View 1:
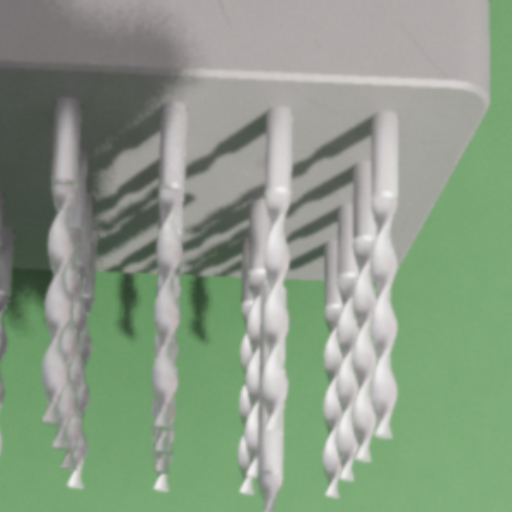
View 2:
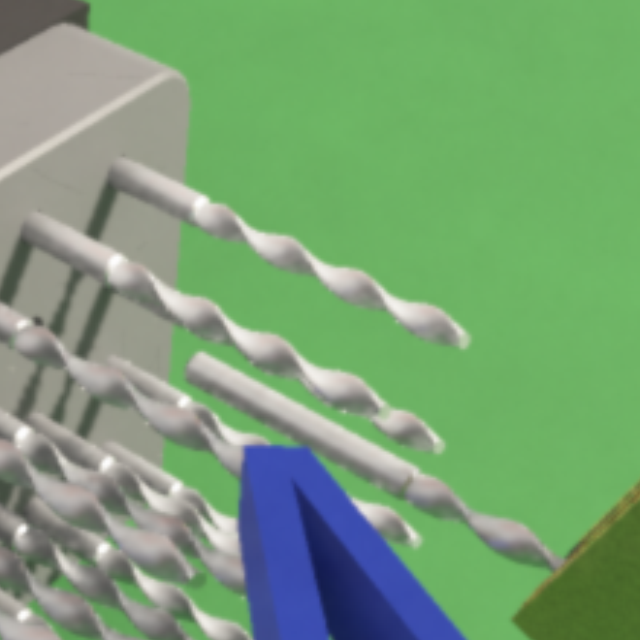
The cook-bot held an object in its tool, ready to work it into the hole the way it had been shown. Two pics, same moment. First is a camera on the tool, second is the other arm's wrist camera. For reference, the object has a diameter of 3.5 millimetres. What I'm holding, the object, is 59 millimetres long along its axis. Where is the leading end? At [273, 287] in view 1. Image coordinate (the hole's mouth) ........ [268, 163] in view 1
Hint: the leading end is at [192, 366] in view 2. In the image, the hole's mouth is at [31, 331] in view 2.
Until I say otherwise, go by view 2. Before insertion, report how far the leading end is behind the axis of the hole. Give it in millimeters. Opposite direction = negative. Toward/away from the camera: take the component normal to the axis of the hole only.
-5

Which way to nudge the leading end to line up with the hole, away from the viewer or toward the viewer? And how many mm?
Away, 5 mm

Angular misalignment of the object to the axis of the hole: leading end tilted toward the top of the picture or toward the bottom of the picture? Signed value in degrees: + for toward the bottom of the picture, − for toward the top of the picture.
0

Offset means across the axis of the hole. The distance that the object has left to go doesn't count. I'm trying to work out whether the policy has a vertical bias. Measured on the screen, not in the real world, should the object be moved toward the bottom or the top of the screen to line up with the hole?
Bottom

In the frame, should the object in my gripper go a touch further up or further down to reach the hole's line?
down
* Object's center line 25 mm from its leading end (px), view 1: [269, 464]
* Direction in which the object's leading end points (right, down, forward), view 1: [0.03, -0.99, 0.16]
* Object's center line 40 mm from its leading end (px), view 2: [539, 555]
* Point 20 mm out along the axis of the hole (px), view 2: [171, 410]
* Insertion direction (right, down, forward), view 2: [-0.75, -0.46, 0.48]
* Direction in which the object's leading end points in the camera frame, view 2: [-0.75, -0.46, 0.48]
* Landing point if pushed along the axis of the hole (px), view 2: [33, 279]
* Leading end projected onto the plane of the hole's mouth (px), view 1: [276, 139]
